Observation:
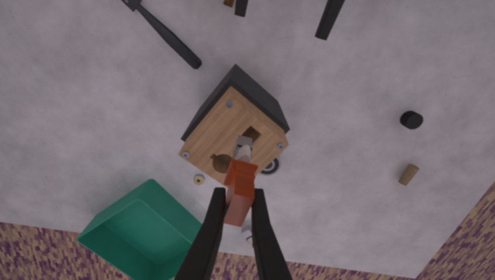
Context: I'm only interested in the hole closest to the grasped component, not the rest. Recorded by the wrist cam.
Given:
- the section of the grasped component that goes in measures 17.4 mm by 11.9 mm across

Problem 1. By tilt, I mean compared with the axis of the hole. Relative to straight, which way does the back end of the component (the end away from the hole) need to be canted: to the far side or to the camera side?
Camera side

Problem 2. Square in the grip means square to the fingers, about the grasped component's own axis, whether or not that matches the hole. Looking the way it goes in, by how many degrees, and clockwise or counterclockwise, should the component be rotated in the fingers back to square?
It should be rotated 15.5° counterclockwise back to square.

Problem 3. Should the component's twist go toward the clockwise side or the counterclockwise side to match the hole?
clockwise

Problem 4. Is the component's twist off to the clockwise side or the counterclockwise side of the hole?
counterclockwise

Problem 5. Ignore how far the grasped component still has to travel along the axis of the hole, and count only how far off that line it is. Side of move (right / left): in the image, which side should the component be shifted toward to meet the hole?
Right

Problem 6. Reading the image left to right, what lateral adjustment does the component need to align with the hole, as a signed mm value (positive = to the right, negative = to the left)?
+5.8 mm
